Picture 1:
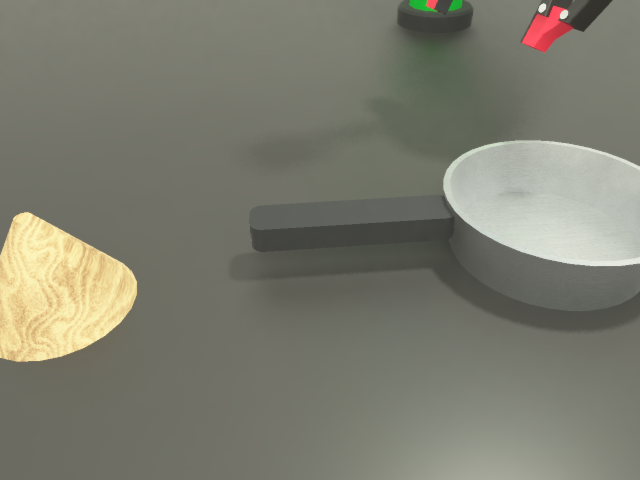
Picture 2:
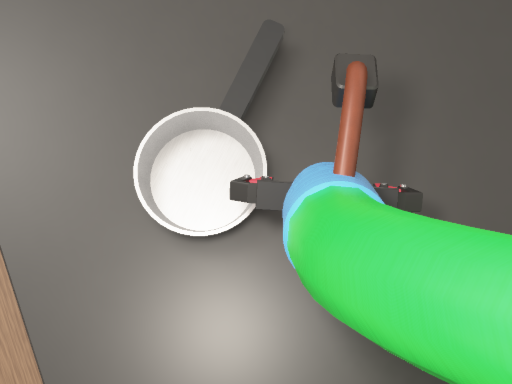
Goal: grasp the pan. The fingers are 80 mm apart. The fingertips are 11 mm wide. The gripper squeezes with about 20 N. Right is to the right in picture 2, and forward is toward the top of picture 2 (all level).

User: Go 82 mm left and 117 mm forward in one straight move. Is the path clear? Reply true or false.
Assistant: true
